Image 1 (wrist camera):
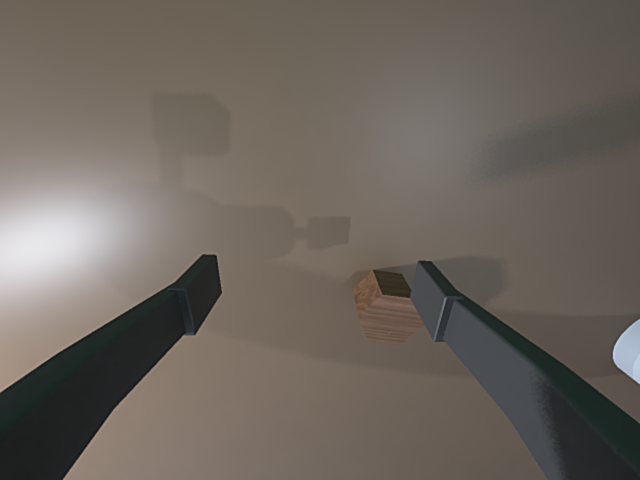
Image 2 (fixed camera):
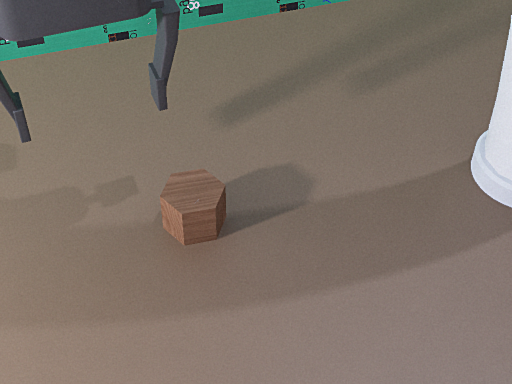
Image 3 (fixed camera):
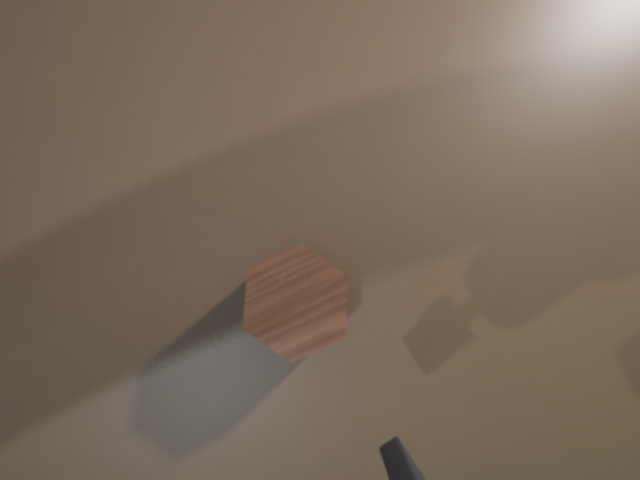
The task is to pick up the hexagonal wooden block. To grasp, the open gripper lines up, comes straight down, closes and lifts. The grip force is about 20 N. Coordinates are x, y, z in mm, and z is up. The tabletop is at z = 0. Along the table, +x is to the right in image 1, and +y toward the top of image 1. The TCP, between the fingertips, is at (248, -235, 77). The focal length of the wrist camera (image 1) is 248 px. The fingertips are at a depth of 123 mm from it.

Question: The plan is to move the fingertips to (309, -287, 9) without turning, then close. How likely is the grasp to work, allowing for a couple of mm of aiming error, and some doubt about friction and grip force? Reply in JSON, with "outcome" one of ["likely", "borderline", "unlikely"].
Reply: {"outcome": "likely"}

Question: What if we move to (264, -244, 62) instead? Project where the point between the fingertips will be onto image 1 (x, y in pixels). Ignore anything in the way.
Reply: (346, 277)

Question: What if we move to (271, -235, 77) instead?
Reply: (364, 277)
